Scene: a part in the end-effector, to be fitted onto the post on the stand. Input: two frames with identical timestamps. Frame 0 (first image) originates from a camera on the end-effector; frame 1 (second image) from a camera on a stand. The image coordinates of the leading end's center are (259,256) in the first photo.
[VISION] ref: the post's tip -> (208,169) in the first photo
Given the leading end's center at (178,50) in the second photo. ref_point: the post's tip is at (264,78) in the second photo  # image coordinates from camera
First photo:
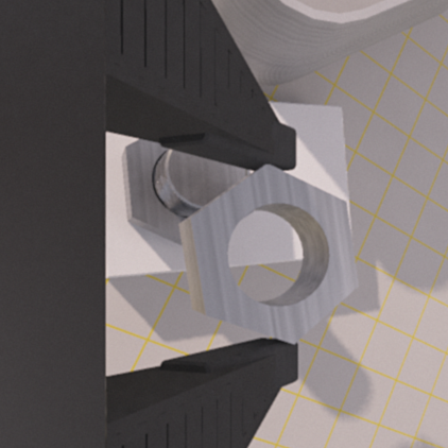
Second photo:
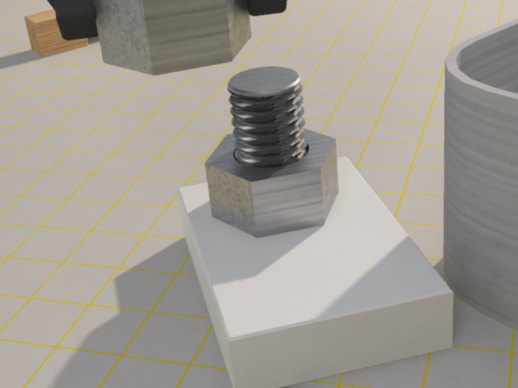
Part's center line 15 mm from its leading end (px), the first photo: (278,254)
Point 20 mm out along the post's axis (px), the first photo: (227,156)
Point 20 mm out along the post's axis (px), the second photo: (256,3)
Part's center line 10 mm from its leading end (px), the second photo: (173,10)
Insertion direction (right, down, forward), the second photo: [0.09, 0.88, 0.47]
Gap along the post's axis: 13.4 mm
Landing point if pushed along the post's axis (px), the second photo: (186,101)
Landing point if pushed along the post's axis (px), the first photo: (244,256)
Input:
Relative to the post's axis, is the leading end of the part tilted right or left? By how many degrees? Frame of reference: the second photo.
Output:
Left, 0.3°
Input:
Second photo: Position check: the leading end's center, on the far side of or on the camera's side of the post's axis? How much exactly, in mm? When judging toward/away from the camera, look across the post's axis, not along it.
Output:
Camera's side, 10.1 mm
